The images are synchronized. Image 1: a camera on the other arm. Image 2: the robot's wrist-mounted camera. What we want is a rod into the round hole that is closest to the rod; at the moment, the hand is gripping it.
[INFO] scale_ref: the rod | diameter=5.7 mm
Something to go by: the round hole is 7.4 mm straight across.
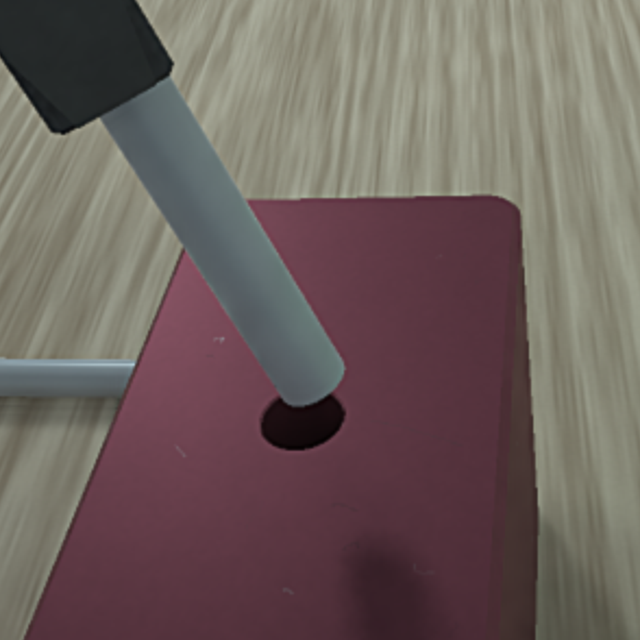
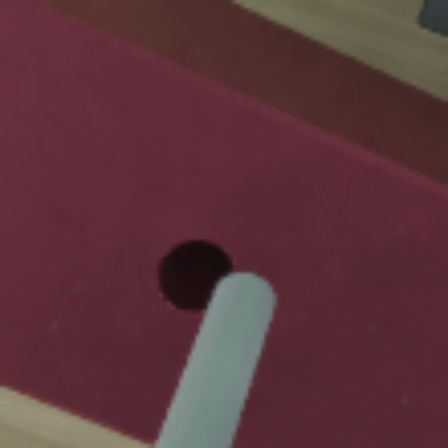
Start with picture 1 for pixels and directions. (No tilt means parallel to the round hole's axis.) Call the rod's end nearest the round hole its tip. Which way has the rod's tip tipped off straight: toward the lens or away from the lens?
Toward the lens, by 6.7°.
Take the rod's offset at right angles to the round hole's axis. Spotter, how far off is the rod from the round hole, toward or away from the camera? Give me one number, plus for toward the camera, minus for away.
+5.0 mm
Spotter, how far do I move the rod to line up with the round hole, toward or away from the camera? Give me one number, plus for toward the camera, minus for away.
-5.0 mm
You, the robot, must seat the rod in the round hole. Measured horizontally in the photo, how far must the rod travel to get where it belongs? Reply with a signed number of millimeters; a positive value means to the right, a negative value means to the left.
-1.5 mm
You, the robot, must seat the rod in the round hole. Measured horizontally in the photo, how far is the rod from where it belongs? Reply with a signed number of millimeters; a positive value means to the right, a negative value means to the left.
+1.5 mm
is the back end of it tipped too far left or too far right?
left
